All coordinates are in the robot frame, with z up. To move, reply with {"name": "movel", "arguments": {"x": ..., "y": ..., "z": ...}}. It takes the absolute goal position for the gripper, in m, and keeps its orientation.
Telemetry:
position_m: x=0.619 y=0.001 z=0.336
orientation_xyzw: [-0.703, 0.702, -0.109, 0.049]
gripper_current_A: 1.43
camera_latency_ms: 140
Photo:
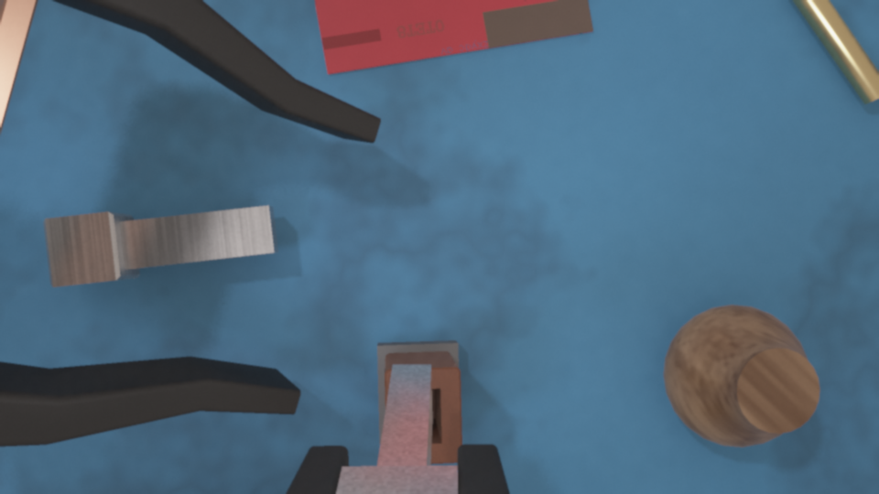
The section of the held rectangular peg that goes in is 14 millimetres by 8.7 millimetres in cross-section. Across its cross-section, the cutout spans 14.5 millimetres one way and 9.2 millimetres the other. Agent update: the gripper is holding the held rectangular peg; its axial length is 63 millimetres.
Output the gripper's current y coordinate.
0.001 m
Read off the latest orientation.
[-0.703, 0.702, -0.109, 0.049]
